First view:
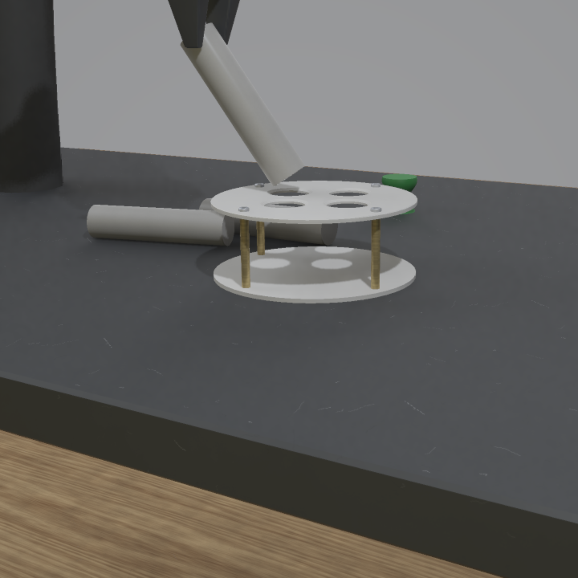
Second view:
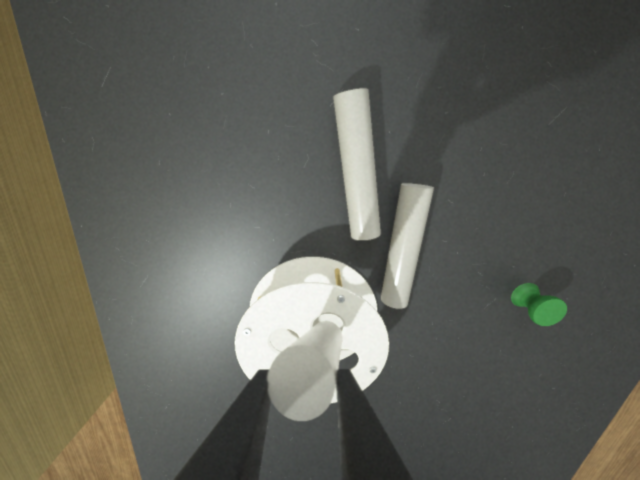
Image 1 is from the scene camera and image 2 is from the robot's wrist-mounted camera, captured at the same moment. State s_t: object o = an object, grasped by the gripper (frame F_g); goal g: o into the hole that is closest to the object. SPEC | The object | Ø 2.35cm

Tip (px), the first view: (289, 176)
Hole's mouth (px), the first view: (289, 191)
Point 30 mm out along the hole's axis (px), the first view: (289, 142)
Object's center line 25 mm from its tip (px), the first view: (266, 141)
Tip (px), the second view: (326, 337)
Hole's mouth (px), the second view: (328, 327)
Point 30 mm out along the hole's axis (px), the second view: (329, 358)
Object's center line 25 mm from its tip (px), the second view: (323, 343)
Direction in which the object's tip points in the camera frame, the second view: [0.11, 0.23, 0.97]
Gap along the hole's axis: 9.8 mm
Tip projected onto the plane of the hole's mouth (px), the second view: (326, 328)
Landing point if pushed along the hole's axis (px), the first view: (289, 192)
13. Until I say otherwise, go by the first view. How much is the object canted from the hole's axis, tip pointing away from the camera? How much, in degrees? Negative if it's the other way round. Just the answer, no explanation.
-10.4
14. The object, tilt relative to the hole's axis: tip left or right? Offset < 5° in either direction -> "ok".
Right
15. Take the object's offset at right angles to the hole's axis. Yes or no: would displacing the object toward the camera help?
No
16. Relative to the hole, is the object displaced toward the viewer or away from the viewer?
Toward the viewer
